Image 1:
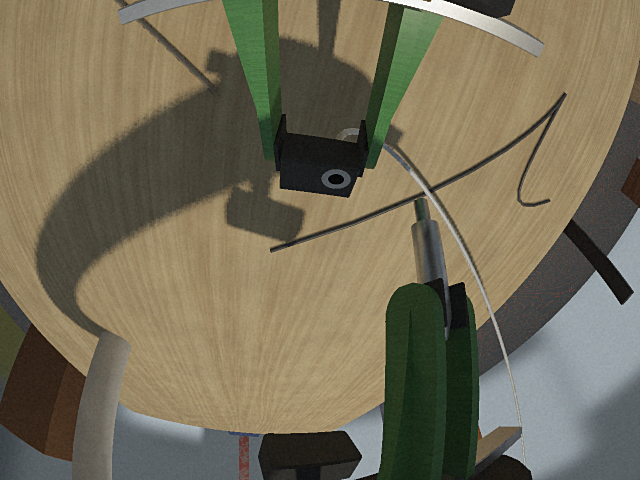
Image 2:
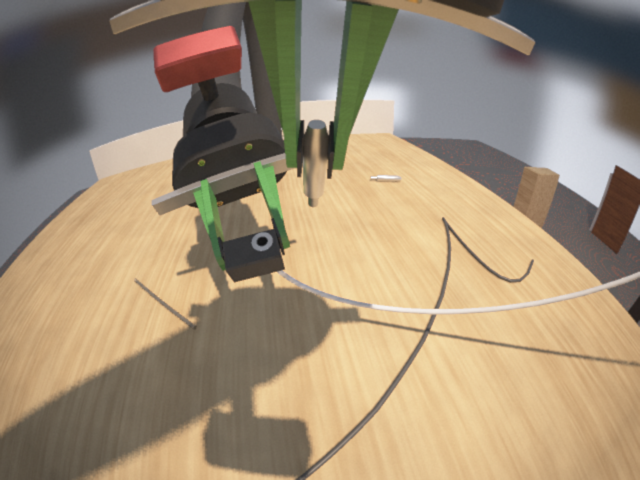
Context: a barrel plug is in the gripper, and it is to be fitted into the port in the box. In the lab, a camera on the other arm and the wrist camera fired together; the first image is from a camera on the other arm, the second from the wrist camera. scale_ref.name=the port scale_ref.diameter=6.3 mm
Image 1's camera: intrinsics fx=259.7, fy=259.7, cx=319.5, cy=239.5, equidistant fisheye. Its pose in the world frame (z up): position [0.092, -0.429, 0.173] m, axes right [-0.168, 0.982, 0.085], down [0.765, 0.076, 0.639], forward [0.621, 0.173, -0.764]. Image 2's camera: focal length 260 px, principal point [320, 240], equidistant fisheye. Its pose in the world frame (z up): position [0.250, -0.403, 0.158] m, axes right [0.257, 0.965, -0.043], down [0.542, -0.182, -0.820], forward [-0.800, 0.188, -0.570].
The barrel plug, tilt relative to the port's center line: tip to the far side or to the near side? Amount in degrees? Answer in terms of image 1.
4° to the near side
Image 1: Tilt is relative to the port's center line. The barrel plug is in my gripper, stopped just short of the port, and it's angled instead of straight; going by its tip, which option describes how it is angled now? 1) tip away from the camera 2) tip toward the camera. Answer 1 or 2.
2
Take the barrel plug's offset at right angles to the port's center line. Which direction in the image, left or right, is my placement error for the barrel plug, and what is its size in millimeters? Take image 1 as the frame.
Right, 31.4 mm
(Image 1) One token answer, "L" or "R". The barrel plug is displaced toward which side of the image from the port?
R
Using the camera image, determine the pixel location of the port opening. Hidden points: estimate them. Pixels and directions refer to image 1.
[336, 179]
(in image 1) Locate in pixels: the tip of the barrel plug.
[420, 200]
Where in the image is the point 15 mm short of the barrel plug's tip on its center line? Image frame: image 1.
[426, 236]
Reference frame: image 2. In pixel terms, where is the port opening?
[262, 241]
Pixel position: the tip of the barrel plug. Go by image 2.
[313, 204]
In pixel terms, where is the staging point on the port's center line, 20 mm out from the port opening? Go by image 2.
[254, 218]
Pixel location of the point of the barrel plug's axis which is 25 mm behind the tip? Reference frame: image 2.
[314, 170]
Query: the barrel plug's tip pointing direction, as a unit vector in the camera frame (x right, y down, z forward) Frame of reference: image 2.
[-0.05, 0.49, 0.87]
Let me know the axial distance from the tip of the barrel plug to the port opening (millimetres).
10.2
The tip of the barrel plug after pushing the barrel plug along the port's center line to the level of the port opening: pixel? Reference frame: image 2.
[313, 215]
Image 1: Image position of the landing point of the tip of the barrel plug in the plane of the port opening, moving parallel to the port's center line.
[415, 179]
